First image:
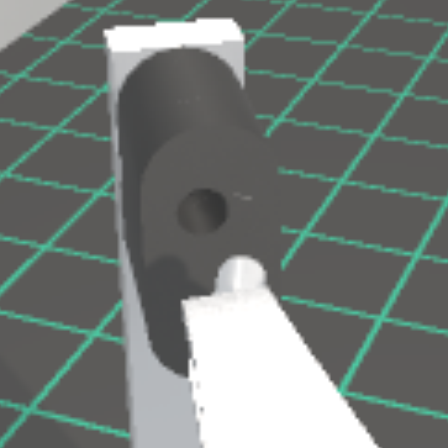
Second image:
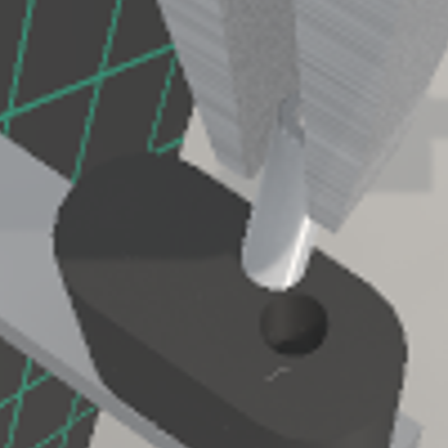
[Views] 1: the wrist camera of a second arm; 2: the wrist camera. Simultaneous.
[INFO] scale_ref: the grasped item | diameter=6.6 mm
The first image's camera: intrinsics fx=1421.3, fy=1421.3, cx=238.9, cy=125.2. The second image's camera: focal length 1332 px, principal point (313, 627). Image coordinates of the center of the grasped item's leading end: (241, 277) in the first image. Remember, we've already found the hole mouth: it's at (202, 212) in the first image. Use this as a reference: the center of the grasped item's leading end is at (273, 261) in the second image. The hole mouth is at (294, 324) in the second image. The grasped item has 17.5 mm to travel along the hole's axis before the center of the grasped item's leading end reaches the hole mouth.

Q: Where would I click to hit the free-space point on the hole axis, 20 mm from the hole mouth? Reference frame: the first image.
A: (227, 283)
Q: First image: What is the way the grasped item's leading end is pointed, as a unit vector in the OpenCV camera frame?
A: [0.06, -0.39, 0.92]
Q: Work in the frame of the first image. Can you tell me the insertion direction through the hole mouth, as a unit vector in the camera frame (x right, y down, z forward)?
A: [-0.19, -0.44, 0.88]
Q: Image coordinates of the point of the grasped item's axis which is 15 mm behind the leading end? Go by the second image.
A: (303, 159)
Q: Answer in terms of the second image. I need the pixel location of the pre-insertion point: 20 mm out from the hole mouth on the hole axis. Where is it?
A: (294, 236)
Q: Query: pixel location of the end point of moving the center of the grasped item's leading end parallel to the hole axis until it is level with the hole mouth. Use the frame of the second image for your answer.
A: (275, 335)
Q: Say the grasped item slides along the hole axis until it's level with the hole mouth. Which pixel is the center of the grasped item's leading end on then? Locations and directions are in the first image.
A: (218, 215)
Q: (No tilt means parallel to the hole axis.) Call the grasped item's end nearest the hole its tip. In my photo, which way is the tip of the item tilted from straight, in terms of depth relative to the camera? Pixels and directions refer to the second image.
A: Toward the camera
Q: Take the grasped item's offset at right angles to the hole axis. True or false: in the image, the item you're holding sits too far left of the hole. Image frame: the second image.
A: True
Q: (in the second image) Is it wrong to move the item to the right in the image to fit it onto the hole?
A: No
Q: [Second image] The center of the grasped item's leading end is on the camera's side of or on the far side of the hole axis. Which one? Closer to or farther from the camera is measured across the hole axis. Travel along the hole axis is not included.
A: camera's side
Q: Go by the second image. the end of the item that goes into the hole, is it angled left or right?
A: left
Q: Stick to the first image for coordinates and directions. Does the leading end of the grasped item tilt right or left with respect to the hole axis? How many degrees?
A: Hard to tell from this view: probably between 7 degrees left and 31 degrees right. A closer look or another angle would help.
